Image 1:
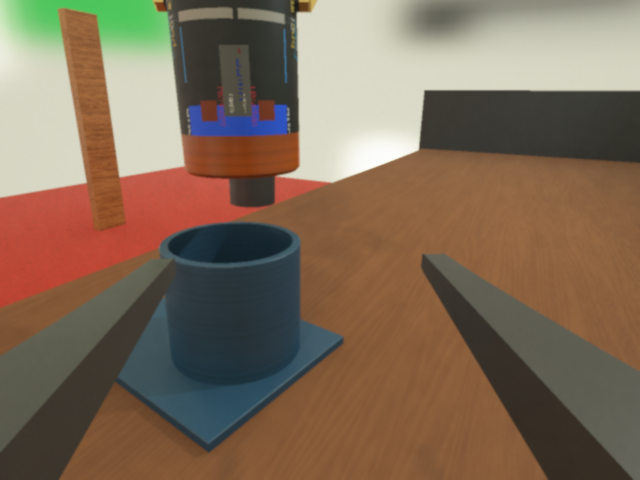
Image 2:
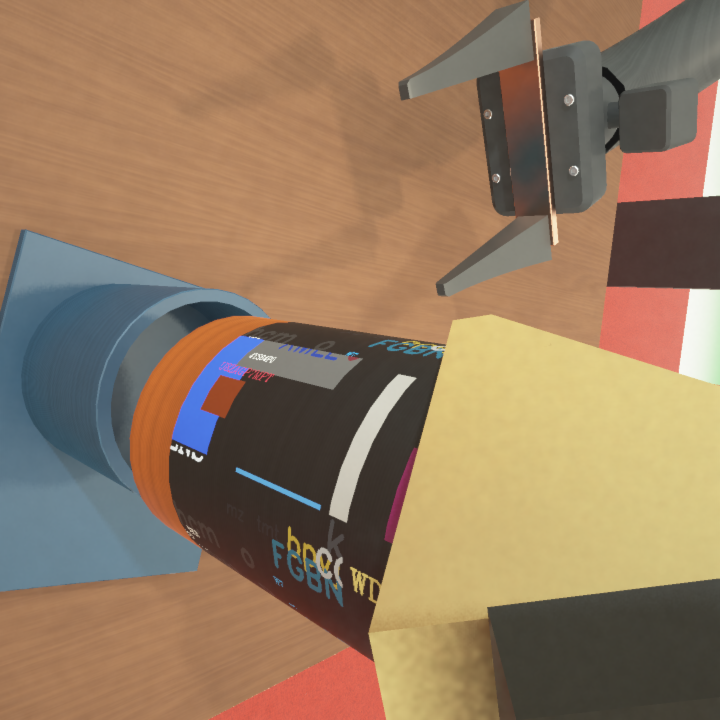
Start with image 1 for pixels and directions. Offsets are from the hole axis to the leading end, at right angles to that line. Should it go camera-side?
Yes.

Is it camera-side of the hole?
No.

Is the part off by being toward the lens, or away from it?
Away from the lens, 13 mm.

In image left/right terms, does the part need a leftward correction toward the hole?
Yes

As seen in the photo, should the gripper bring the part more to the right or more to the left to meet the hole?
It should bring it more to the left.
